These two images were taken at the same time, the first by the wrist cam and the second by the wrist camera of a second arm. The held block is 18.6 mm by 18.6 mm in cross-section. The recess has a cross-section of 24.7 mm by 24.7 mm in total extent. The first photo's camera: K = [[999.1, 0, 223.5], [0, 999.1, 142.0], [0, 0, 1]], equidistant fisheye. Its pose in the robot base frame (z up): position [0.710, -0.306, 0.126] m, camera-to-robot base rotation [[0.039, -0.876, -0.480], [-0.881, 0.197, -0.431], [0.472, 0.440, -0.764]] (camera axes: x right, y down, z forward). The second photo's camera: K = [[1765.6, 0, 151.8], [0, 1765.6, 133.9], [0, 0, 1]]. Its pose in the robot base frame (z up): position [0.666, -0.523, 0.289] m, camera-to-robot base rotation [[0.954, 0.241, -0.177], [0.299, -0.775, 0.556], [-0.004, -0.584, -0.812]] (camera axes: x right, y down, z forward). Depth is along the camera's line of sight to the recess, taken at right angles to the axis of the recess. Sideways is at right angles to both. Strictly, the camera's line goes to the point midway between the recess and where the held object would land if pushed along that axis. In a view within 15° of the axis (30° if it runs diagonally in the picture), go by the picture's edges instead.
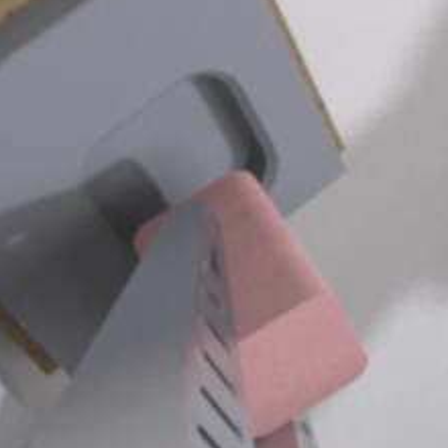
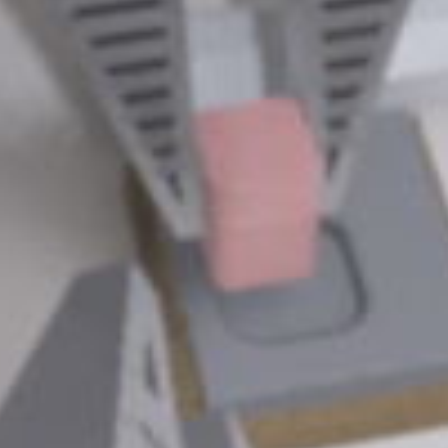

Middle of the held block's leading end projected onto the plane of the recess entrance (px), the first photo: (187, 212)
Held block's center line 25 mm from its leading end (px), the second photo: (254, 145)
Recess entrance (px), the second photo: (287, 273)
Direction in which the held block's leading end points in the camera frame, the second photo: [0.04, 0.69, 0.72]
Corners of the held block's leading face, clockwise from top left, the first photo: (125, 235), (245, 161), (293, 246), (183, 313)
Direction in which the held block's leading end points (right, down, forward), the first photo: [-0.35, -0.53, 0.77]
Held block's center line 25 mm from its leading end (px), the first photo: (284, 365)
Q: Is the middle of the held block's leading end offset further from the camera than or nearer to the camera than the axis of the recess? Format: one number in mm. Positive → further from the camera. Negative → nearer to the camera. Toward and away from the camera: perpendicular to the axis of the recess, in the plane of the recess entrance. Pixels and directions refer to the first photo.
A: +5.5
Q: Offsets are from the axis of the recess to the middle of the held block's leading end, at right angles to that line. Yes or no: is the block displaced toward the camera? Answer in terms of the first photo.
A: No
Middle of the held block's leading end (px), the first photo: (212, 241)
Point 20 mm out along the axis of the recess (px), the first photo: (253, 250)
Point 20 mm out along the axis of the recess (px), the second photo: (294, 211)
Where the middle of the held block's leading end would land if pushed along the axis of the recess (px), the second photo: (252, 267)
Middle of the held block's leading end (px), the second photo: (254, 243)
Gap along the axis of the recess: 8.0 mm
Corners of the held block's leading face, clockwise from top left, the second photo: (191, 214), (293, 196), (319, 274), (214, 293)
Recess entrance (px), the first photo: (183, 176)
